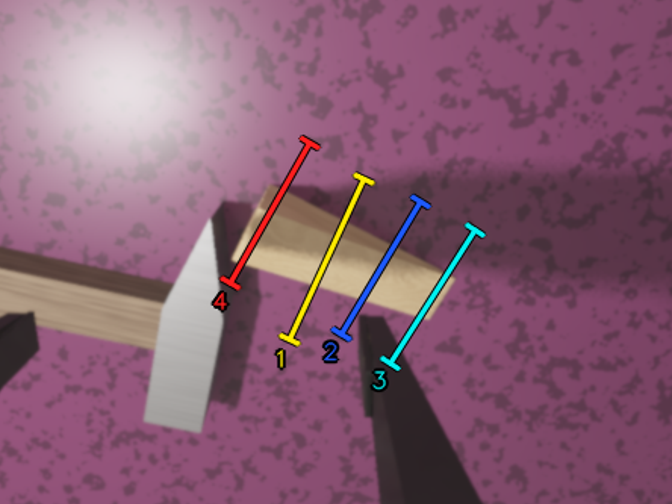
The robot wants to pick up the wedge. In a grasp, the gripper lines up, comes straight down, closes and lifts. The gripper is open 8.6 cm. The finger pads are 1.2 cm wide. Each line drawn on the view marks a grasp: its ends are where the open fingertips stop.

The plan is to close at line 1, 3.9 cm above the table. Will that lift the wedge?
No.
